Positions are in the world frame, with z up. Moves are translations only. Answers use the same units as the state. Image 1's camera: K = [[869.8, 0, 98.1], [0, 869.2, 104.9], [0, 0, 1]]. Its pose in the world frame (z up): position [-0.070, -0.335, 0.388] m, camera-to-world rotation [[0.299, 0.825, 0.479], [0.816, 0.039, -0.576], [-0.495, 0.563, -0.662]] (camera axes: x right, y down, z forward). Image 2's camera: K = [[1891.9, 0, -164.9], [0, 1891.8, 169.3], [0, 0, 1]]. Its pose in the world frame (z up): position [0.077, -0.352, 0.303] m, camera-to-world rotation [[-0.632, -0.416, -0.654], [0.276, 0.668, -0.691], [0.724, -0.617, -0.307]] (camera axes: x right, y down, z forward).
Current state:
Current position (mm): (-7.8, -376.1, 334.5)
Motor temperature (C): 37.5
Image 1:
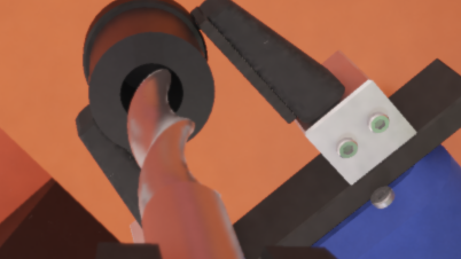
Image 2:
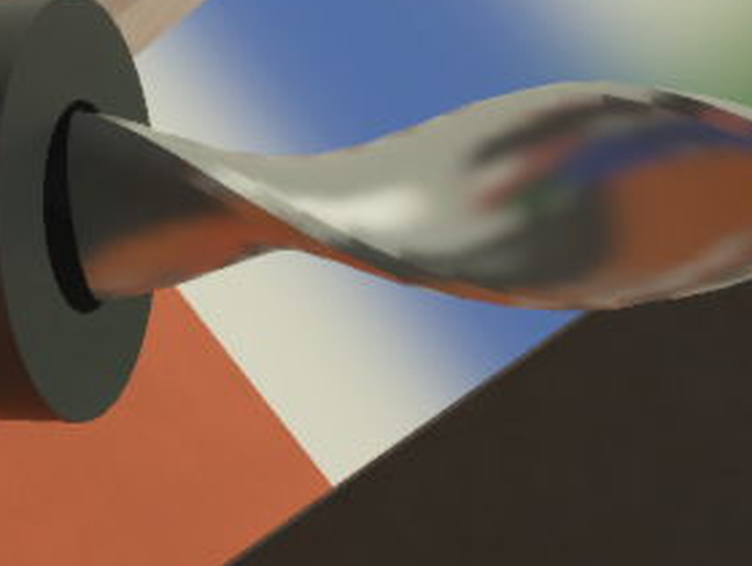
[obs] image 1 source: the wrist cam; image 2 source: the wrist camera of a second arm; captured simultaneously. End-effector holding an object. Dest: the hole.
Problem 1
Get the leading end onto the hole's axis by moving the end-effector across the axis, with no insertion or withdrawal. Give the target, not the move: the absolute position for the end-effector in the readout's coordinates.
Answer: (-7.8, -376.1, 334.5)
